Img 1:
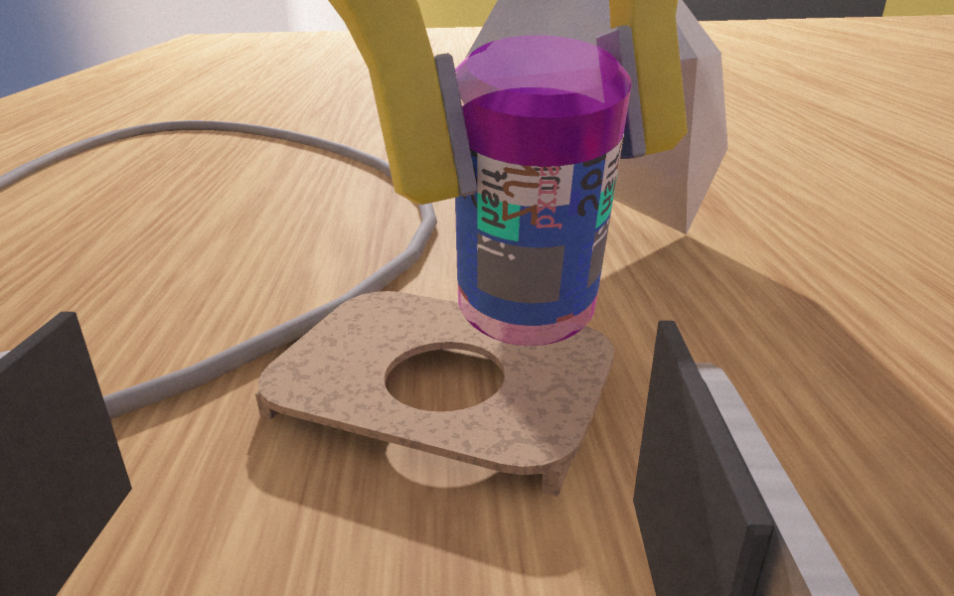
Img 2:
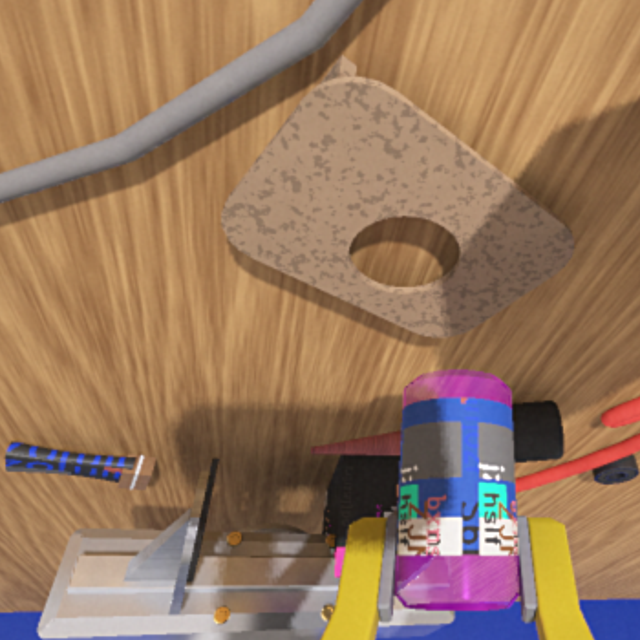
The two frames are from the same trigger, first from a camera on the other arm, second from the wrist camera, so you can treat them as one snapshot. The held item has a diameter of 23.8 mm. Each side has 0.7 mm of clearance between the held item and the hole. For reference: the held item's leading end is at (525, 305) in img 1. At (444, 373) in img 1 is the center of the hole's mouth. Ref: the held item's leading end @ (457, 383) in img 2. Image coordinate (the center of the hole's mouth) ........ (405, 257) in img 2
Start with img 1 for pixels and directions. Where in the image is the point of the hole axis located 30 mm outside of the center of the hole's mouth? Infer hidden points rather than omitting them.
(437, 241)

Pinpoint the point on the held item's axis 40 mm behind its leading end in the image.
(540, 84)

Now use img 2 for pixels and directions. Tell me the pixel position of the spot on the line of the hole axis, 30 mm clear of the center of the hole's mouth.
(406, 373)

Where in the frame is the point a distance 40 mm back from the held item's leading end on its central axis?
(457, 587)

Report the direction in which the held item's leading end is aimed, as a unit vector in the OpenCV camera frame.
[0.00, -0.89, 0.45]

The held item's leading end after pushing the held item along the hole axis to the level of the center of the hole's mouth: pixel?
(450, 303)

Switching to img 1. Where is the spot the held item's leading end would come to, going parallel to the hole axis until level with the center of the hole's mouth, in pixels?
(523, 410)

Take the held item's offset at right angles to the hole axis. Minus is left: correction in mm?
-15.7 mm

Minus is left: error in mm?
15.7 mm

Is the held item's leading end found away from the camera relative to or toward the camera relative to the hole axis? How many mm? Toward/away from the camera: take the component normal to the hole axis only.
Toward, 12.5 mm

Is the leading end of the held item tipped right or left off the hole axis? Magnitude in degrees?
Left, 1 degree

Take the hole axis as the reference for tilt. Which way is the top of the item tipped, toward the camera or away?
toward

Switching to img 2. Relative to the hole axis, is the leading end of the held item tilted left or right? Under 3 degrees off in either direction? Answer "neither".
Right

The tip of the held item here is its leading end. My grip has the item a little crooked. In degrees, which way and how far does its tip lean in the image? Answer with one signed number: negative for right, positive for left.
-4°
